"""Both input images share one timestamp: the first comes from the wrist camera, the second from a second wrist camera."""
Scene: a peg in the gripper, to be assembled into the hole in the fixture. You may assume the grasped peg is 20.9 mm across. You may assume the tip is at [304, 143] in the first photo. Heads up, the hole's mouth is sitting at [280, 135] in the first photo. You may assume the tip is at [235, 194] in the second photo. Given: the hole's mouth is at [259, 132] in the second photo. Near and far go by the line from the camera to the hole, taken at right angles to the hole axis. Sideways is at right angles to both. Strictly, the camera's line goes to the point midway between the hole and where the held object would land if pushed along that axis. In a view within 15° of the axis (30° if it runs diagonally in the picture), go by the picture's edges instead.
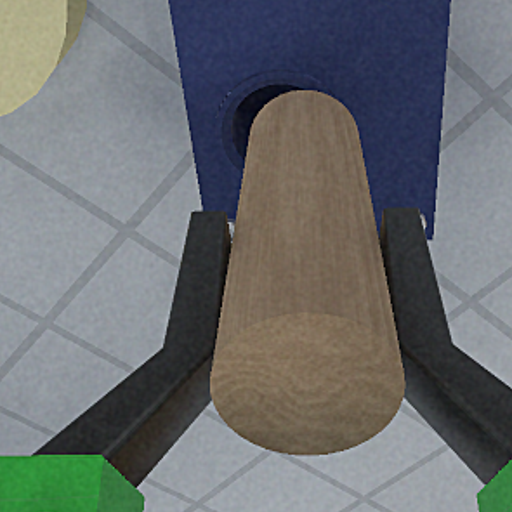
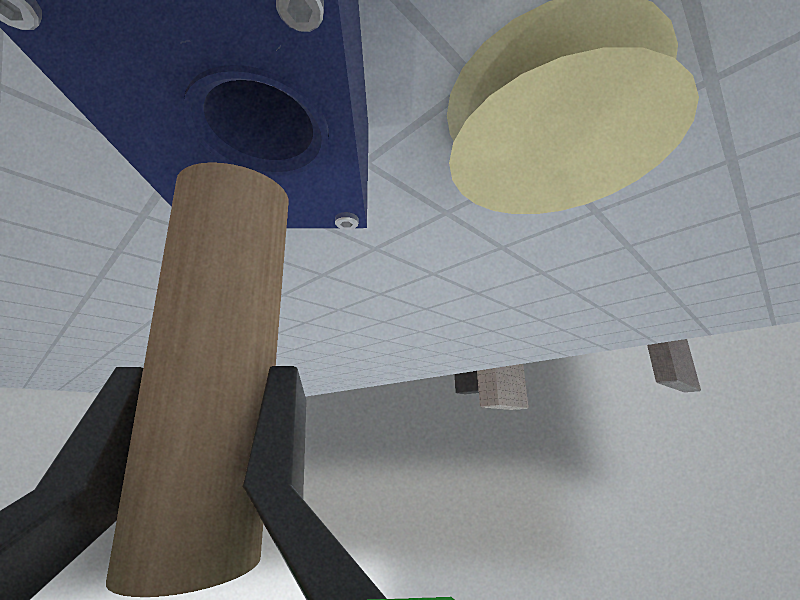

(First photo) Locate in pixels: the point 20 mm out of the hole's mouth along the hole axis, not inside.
[278, 184]
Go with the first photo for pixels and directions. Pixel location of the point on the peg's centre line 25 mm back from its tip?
[304, 206]
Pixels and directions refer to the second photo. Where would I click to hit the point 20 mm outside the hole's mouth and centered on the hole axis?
[247, 217]
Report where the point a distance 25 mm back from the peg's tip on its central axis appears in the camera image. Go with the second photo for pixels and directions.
[220, 313]
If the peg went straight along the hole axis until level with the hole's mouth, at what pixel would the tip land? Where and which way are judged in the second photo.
[242, 146]
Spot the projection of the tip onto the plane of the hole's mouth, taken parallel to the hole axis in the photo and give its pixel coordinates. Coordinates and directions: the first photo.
[303, 116]
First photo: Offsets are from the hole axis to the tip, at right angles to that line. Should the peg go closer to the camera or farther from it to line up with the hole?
Farther
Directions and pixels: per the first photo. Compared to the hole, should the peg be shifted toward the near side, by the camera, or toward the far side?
Toward the far side, 4.5 mm.
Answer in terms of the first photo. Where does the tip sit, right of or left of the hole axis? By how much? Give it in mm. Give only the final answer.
4.6 mm right
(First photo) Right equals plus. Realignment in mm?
-4.6 mm
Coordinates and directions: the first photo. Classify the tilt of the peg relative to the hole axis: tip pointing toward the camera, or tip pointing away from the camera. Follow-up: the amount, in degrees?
3 degrees away
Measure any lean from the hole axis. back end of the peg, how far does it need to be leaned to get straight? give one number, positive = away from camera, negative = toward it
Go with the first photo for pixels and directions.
+3°
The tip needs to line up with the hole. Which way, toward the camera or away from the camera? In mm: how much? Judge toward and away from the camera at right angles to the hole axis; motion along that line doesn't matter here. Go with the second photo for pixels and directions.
5.8 mm toward
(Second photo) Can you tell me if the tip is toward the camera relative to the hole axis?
No
